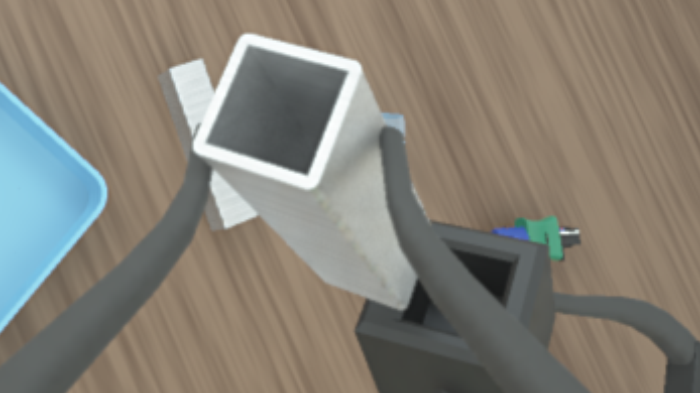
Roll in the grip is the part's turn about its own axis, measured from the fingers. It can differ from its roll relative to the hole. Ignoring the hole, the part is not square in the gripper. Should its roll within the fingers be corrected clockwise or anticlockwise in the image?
Anticlockwise
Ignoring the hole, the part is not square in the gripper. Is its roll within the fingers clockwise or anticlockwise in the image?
Clockwise
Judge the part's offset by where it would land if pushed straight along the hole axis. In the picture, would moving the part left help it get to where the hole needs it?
No
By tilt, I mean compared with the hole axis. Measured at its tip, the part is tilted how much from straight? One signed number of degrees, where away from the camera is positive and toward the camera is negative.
+17°
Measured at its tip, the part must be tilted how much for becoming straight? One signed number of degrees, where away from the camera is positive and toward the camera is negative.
-17°
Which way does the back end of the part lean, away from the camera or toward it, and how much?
Toward the camera, 17 degrees.
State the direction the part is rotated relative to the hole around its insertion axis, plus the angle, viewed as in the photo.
clockwise, 4°
